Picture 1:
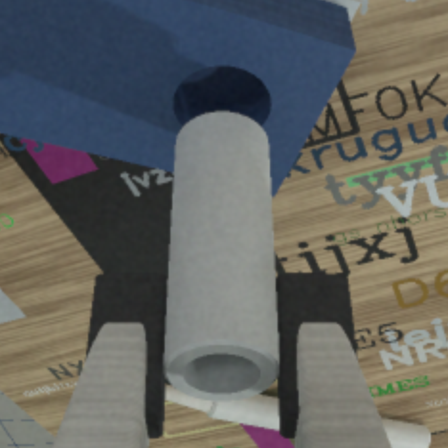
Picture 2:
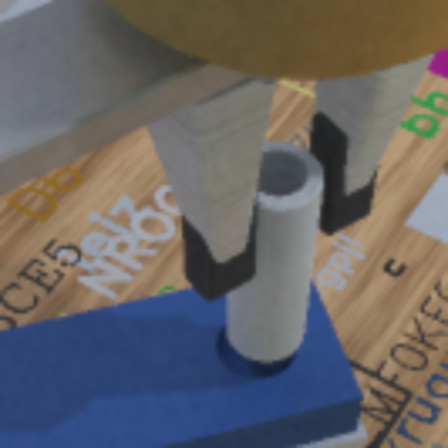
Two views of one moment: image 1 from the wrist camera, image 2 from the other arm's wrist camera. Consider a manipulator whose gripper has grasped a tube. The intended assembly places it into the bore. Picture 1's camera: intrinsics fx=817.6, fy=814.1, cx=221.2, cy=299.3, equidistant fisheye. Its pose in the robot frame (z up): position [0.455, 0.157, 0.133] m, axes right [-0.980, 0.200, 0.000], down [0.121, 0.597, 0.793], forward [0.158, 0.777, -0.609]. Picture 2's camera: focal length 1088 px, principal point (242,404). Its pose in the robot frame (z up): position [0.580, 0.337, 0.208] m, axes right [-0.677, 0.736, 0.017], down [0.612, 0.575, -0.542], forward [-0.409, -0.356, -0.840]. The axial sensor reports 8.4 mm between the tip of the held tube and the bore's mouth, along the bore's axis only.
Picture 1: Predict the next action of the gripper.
Shift the tube 3 mm nearer to the camera. Then slide it straight in.

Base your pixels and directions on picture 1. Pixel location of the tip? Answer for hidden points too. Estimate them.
(222,146)

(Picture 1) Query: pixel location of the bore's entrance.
(222,105)

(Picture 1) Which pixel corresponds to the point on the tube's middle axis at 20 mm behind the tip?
(221,232)

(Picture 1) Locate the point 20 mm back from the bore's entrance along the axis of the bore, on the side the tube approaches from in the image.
(222,182)

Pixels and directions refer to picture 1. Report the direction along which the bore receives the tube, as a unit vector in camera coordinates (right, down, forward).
[0.00, -0.79, 0.61]

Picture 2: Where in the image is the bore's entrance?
(256,345)

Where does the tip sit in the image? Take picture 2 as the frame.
(265,329)

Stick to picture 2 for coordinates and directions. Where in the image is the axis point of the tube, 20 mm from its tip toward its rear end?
(270,268)

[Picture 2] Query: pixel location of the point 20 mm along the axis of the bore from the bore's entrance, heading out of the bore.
(259,286)

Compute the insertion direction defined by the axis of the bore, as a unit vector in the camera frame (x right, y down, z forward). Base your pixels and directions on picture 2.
[-0.02, 0.54, 0.84]

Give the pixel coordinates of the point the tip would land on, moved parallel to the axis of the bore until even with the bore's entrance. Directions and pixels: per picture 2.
(264,353)

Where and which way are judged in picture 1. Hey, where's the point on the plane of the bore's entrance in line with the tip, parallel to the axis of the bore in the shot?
(222,116)

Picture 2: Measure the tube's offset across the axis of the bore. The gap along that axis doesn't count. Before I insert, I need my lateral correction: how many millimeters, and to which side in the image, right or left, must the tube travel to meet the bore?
2 mm, left

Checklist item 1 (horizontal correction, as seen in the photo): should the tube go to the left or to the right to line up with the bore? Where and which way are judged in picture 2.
Left

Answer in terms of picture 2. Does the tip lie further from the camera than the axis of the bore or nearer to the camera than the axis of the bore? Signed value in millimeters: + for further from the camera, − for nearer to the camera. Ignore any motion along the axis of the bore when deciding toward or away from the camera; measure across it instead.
-2

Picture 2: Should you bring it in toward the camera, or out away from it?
Out away from it
